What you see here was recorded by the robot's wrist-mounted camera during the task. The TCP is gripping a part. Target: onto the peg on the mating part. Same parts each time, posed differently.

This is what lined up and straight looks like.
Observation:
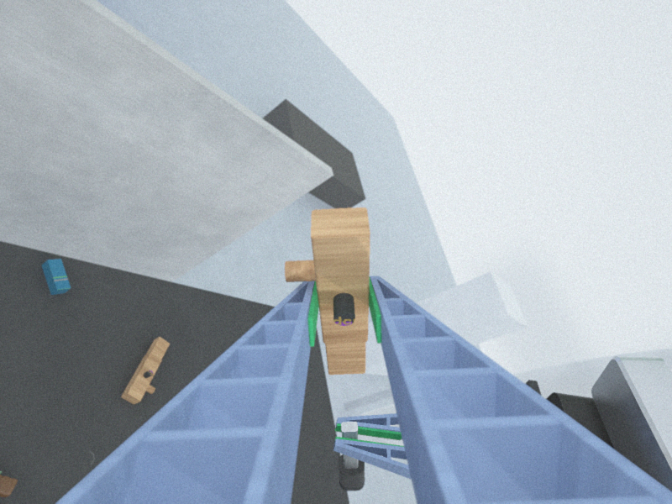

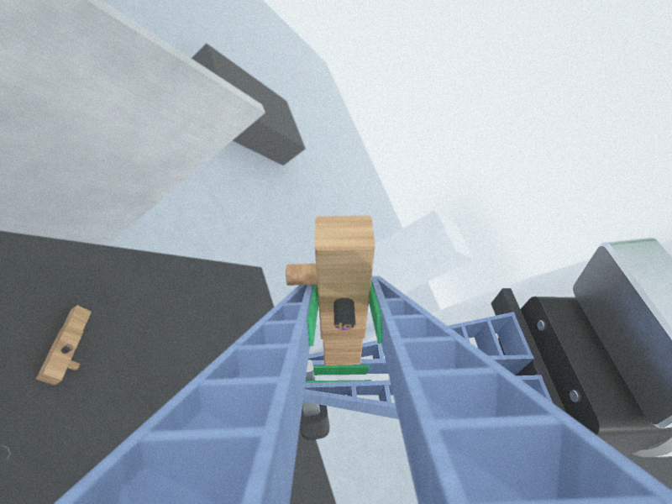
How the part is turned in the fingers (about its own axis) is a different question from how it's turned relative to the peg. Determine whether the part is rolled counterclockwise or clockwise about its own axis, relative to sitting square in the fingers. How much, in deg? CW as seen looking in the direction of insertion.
0 deg

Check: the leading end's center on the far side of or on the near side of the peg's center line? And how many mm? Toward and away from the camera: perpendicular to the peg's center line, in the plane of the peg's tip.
far side, 3.2 mm

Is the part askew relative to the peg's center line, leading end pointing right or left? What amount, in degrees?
left, 1 deg

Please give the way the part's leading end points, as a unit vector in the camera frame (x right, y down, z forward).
[0.00, 0.64, 0.77]

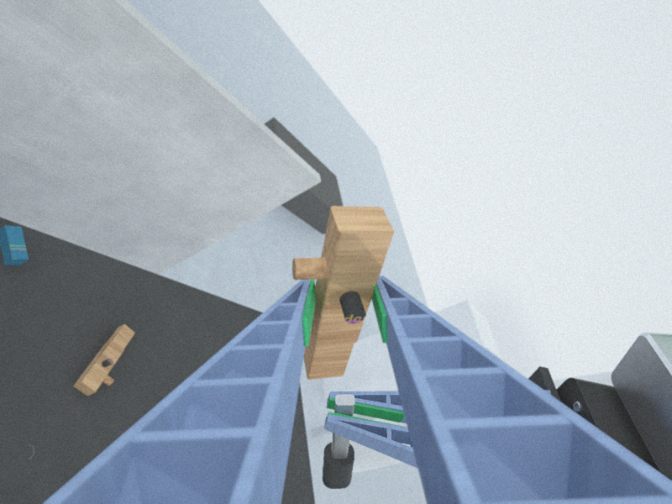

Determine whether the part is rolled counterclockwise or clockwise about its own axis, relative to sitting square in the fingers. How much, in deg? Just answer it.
counterclockwise, 11 deg

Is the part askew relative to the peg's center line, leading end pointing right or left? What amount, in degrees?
left, 7 deg

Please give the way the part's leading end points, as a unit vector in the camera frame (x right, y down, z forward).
[-0.17, 0.75, 0.64]

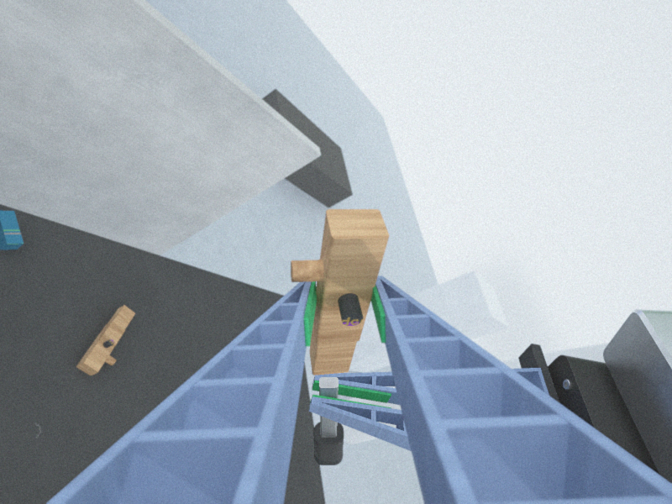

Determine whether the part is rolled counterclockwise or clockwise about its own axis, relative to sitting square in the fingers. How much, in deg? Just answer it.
counterclockwise, 8 deg

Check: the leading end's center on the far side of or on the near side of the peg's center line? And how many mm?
near side, 0.3 mm

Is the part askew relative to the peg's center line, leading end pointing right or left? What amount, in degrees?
left, 6 deg

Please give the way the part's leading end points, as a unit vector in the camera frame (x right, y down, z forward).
[-0.12, 0.71, 0.69]

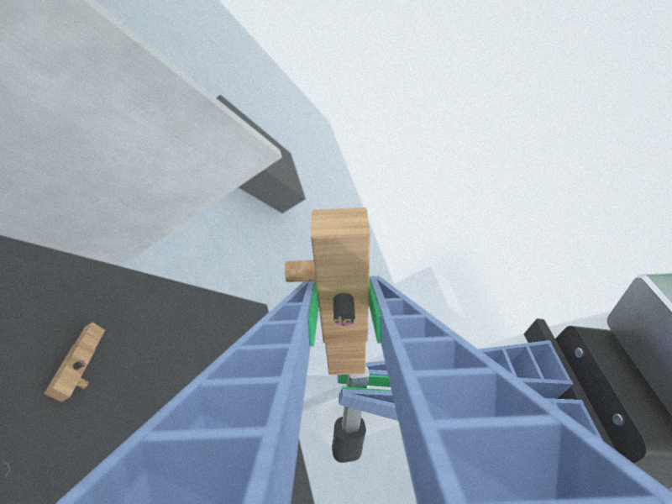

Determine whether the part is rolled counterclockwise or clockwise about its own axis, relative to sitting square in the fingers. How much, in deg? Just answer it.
0 deg

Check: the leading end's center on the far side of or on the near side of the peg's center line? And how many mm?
near side, 1.6 mm

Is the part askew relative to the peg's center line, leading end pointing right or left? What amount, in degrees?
right, 5 deg

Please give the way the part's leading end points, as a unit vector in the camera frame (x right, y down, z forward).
[0.04, 0.72, 0.69]

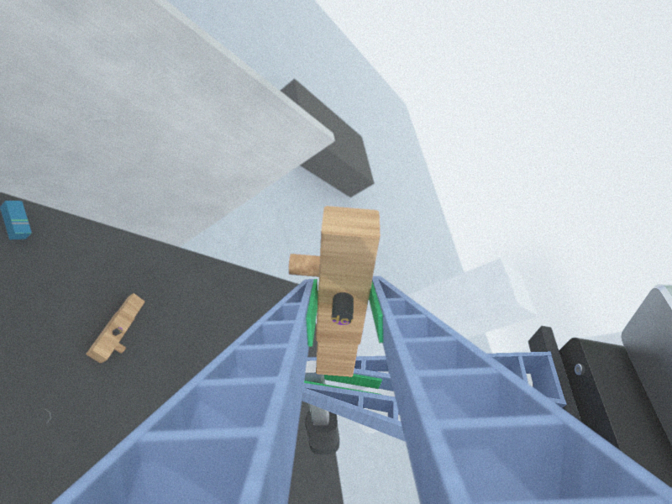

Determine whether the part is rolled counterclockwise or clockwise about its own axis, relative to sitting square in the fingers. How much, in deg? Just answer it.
clockwise, 4 deg

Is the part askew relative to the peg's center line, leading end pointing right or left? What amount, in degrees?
left, 6 deg

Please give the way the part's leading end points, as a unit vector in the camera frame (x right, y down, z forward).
[-0.06, 0.73, 0.68]

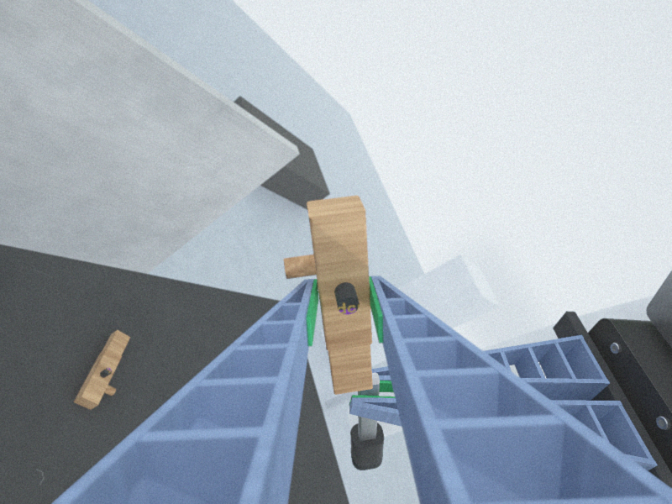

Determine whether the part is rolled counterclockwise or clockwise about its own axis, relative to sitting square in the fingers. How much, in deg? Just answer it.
counterclockwise, 7 deg

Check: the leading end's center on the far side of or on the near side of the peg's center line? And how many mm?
near side, 2.7 mm

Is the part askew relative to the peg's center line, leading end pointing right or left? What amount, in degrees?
right, 3 deg

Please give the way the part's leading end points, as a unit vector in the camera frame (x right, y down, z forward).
[0.08, 0.86, 0.51]

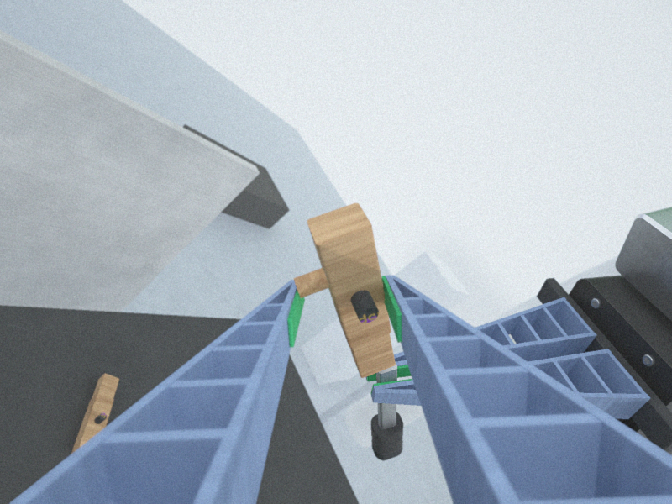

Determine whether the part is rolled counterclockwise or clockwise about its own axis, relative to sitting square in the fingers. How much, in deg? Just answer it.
counterclockwise, 16 deg

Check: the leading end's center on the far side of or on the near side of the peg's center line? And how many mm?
near side, 2.1 mm

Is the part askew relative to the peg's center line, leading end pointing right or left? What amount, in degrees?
right, 6 deg

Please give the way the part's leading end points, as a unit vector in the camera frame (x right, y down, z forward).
[0.20, 0.71, 0.68]
